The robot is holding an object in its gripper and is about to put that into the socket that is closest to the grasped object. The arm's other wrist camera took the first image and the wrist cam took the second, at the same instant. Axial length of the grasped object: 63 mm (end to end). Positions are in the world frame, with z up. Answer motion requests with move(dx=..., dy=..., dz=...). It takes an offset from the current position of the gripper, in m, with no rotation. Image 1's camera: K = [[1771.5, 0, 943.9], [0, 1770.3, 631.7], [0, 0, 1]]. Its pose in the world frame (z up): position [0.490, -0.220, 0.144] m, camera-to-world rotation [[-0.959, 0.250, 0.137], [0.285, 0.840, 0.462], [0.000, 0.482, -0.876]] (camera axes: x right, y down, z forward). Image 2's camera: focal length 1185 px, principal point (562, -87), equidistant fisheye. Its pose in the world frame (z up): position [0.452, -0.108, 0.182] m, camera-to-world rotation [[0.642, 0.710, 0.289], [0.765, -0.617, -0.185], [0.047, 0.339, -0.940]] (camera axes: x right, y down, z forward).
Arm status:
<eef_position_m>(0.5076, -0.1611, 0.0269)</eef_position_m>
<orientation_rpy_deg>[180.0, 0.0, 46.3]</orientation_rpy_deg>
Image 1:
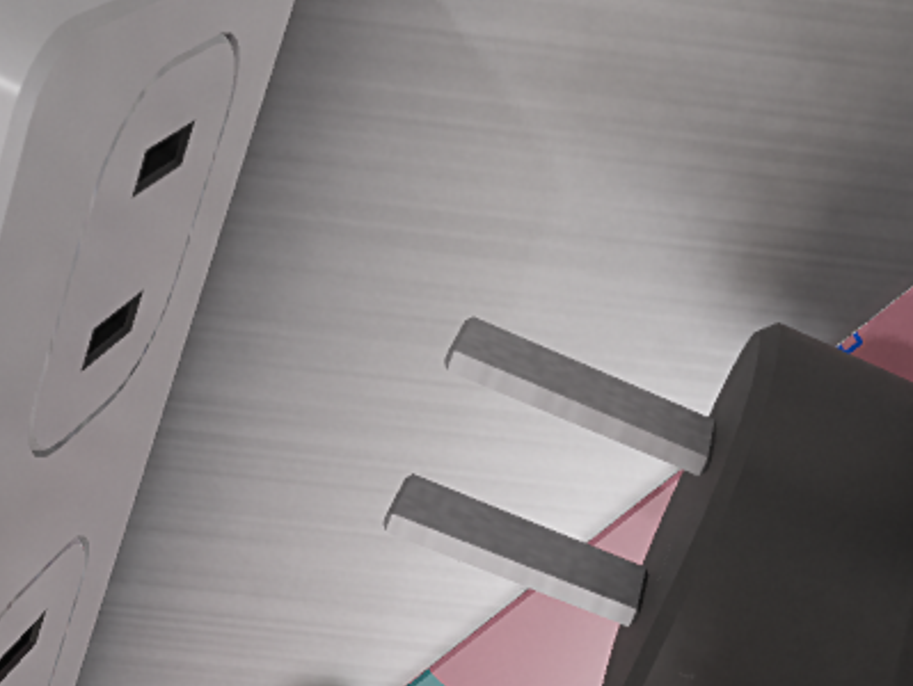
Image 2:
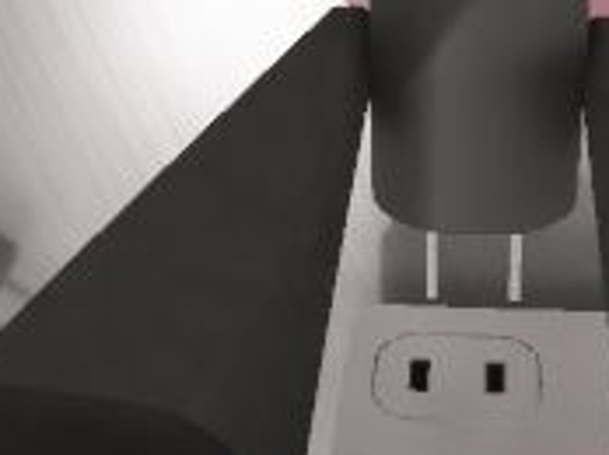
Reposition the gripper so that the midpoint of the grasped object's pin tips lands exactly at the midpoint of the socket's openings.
move(dx=0.0134, dy=-0.0158, dz=-0.0020)
